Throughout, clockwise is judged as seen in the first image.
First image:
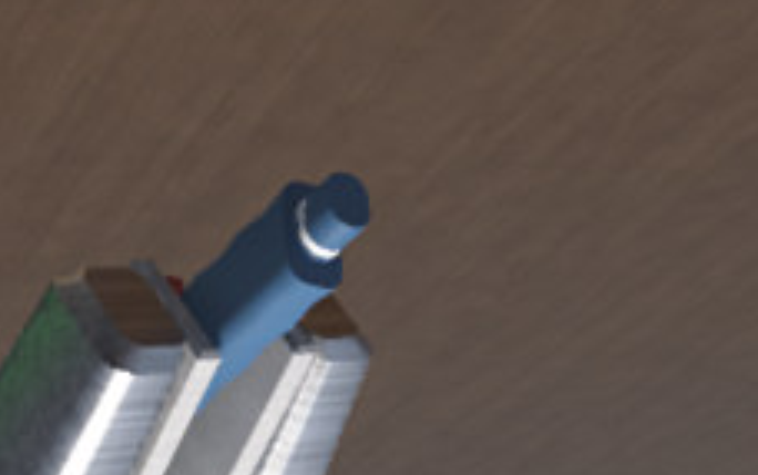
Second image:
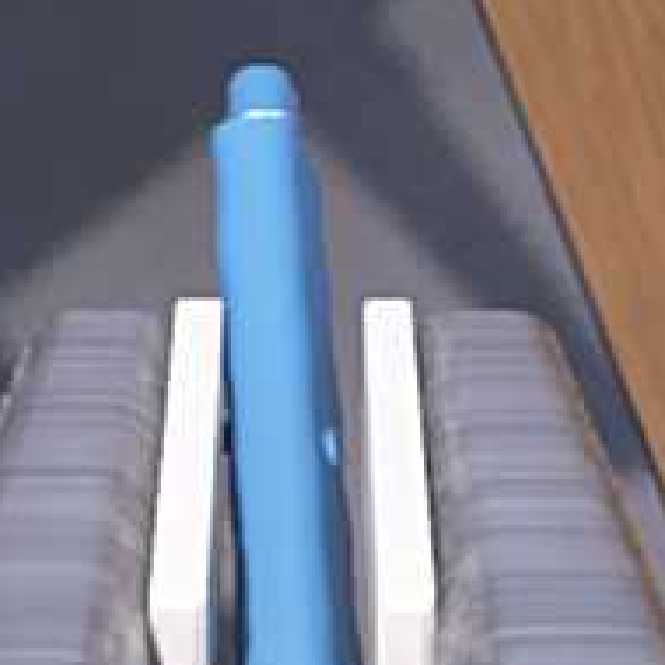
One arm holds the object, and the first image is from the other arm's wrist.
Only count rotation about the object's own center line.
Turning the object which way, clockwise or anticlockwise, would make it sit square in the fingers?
anticlockwise

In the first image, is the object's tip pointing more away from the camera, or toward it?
toward

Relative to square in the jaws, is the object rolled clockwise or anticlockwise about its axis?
clockwise
